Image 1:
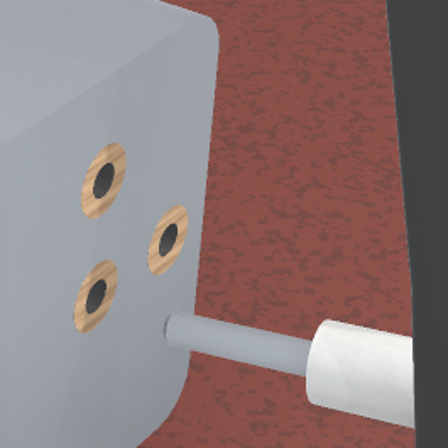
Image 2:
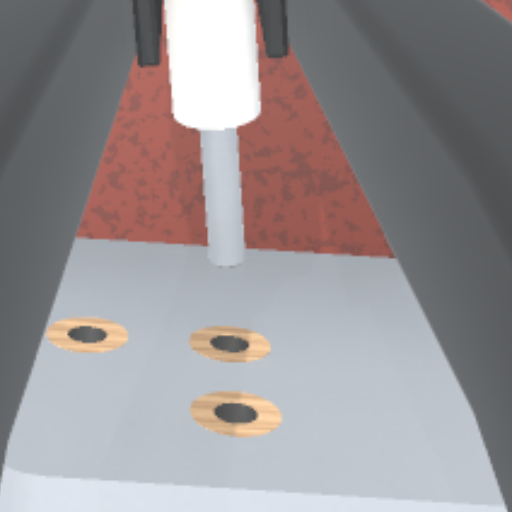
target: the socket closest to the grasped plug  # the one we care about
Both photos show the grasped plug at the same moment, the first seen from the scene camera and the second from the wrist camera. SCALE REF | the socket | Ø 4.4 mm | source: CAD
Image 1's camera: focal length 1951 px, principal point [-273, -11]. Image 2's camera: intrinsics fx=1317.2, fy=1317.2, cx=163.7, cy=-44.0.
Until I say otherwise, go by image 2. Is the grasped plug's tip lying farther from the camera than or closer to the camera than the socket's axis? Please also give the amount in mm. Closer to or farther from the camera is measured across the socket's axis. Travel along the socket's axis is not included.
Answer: 0 mm

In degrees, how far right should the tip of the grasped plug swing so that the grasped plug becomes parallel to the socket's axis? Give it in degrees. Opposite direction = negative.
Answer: -7

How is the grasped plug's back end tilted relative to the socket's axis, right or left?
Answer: Left

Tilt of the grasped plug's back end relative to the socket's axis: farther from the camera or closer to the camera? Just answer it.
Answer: Closer

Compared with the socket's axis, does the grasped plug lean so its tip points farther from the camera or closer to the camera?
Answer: Farther
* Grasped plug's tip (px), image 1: [168, 326]
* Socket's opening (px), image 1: [95, 296]
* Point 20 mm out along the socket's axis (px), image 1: [247, 364]
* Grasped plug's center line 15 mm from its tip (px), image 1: [294, 355]
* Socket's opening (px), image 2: [229, 343]
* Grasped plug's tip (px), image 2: [227, 262]
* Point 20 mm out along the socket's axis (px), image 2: [242, 171]
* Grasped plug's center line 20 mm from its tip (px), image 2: [215, 94]
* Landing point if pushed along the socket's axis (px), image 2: [221, 341]
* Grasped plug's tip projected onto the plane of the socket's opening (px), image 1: [99, 296]

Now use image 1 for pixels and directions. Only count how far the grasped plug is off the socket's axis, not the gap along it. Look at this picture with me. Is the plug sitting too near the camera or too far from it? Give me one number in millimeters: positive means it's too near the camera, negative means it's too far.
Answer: -1 mm
